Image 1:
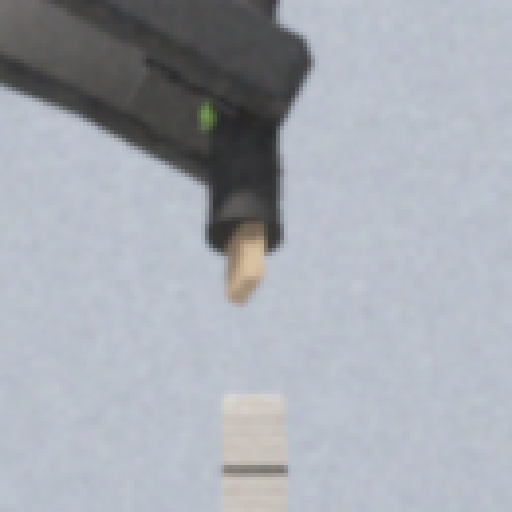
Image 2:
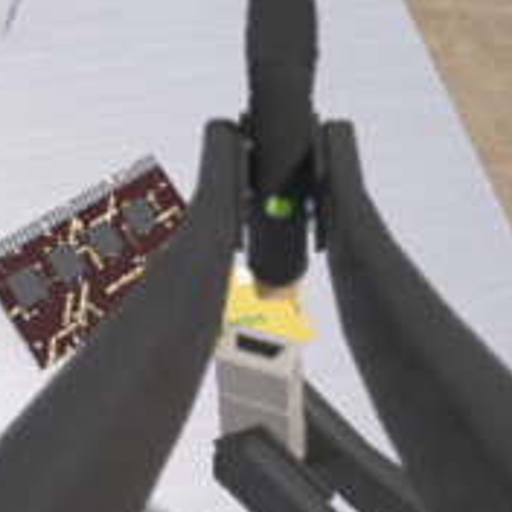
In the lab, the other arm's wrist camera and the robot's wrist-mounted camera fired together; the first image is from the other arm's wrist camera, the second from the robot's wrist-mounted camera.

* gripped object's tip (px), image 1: [244, 291]
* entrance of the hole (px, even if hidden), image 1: [253, 421]
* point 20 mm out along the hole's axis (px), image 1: [252, 236]
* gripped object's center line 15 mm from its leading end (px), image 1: [243, 156]
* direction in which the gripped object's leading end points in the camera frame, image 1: [0.00, 0.83, -0.56]
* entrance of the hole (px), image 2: [257, 346]
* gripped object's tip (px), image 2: [276, 294]
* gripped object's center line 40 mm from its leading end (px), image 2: [281, 31]
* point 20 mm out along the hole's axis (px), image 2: [251, 233]
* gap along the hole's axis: 11.7 mm
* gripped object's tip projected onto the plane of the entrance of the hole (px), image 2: [279, 359]
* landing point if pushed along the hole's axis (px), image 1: [244, 404]

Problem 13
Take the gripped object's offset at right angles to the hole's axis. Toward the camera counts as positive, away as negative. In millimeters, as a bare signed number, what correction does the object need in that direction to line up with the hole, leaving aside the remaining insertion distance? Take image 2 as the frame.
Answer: -1.9

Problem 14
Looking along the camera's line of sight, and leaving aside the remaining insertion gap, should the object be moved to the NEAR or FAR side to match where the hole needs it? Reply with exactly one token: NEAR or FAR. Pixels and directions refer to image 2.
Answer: FAR

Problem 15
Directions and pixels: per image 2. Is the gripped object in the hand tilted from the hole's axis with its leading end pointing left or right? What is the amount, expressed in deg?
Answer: left, 2 degrees

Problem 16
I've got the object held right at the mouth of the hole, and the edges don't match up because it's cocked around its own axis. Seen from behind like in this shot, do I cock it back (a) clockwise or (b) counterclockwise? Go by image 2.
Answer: a

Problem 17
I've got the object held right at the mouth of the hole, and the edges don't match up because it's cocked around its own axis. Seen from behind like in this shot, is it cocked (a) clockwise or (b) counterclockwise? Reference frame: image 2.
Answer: b

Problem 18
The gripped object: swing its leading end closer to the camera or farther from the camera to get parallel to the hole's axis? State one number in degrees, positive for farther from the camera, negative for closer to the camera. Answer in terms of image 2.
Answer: -1

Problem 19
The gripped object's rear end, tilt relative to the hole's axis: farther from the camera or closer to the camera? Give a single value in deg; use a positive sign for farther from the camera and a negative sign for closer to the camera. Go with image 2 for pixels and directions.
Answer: -1

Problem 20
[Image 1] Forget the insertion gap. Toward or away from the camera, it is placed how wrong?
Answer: Too much toward the camera

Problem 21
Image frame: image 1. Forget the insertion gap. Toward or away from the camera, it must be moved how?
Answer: Away from the camera
